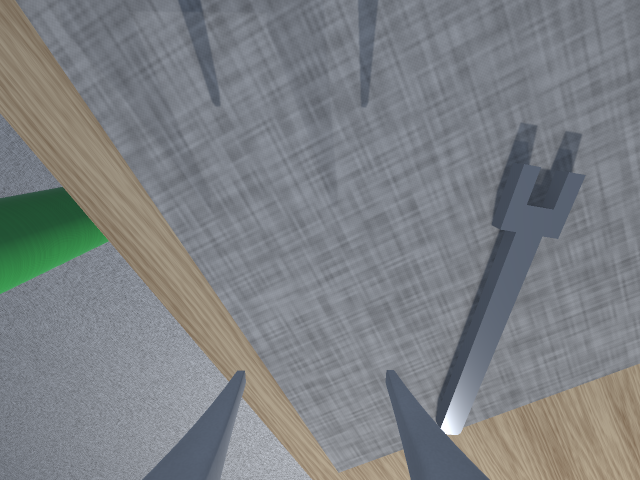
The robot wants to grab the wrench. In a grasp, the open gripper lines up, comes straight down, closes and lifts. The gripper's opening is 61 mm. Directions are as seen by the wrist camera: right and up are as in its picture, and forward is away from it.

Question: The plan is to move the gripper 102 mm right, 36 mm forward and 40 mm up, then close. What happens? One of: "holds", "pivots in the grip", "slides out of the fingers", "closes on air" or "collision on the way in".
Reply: holds

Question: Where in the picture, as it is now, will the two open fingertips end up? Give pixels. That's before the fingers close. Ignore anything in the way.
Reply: (446, 274) and (555, 274)

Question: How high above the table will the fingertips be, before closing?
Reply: 6 mm

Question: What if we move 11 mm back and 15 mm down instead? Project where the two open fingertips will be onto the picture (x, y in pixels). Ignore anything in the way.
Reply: (238, 426) and (391, 425)

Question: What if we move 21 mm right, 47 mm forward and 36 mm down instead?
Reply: (301, 401) and (404, 400)

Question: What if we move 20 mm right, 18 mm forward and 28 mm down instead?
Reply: (294, 416) and (417, 416)

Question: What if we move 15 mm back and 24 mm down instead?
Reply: (235, 457) and (394, 456)

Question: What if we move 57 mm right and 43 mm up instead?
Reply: (377, 278) and (517, 278)

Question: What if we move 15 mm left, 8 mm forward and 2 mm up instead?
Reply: (217, 365) and (350, 364)
